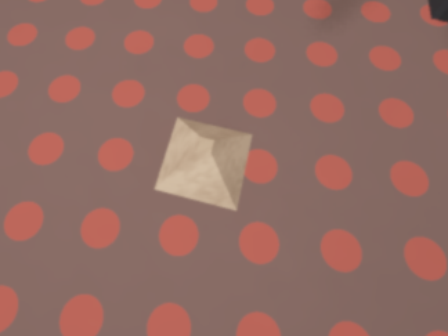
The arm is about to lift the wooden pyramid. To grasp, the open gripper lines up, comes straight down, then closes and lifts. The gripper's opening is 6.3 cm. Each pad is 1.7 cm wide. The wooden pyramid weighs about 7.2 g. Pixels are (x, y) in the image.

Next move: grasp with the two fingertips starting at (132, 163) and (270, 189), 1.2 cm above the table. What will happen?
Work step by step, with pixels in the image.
Way in: clear.
The fingers overlap it by 0.8 cm from their tips.
They meet a corner or a slope.
That's too steep for friction to hold.
Answer: It slips out of the fingers as they lift.
